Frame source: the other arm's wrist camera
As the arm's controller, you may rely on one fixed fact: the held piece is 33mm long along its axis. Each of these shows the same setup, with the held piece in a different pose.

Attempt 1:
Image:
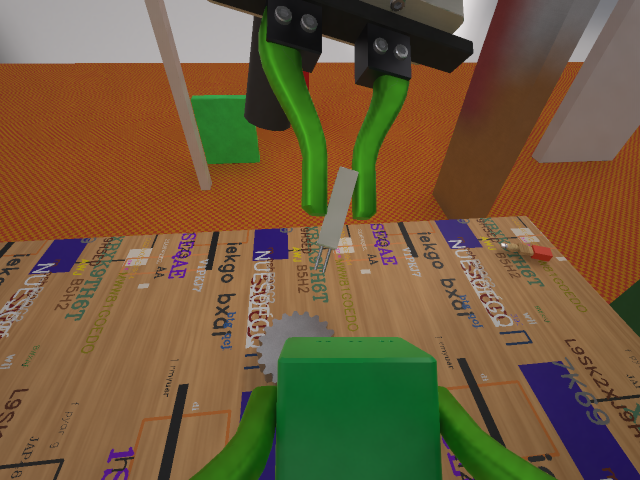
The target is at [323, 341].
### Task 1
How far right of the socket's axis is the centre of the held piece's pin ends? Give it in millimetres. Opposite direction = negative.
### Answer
-1.3
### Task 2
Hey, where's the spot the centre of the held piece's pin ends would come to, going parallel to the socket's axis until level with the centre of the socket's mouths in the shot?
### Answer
[318, 340]

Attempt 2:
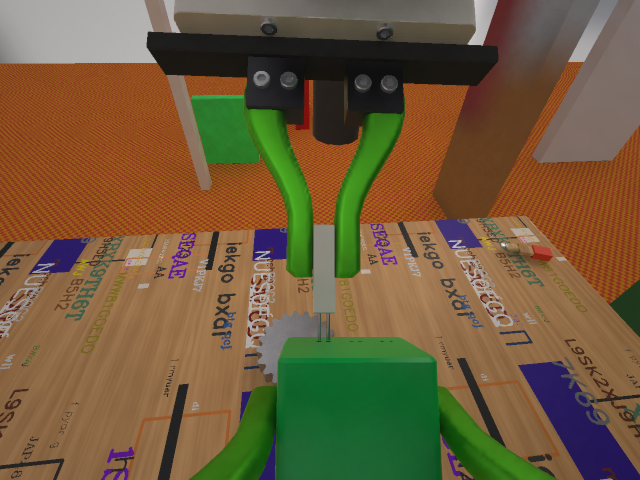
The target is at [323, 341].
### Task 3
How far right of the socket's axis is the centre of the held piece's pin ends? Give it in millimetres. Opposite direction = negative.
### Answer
0.1
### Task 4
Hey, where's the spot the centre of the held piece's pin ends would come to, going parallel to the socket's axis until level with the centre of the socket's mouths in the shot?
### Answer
[323, 341]

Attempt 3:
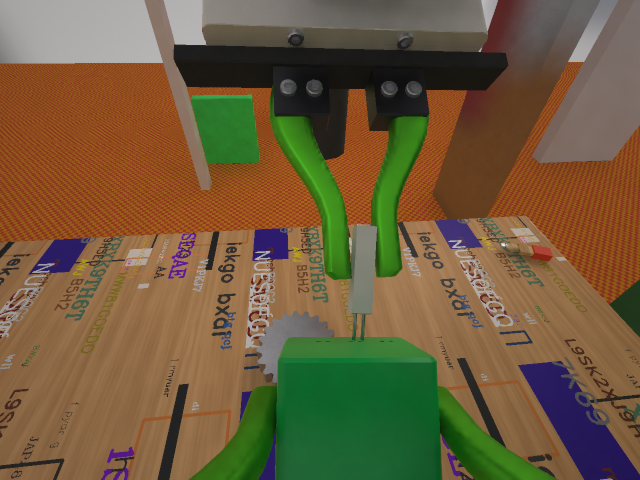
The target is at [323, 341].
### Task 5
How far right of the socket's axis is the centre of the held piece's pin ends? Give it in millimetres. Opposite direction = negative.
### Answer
9.7
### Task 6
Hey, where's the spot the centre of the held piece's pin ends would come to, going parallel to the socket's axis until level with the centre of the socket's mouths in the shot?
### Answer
[358, 340]

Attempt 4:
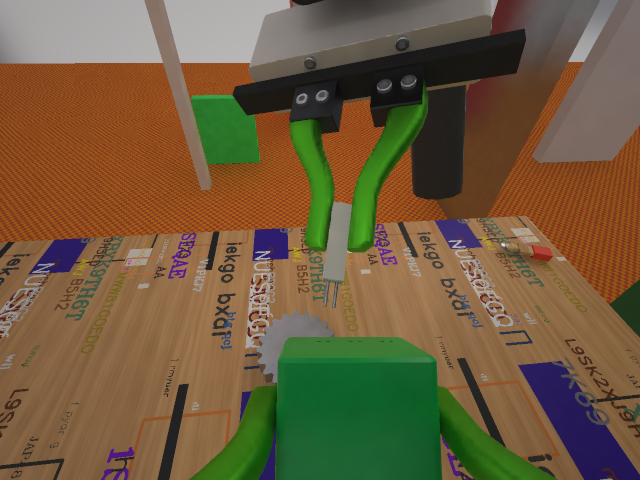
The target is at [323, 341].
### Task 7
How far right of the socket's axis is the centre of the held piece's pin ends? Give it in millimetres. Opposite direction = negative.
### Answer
1.6
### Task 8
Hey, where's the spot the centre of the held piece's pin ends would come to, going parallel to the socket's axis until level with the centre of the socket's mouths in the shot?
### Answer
[329, 341]
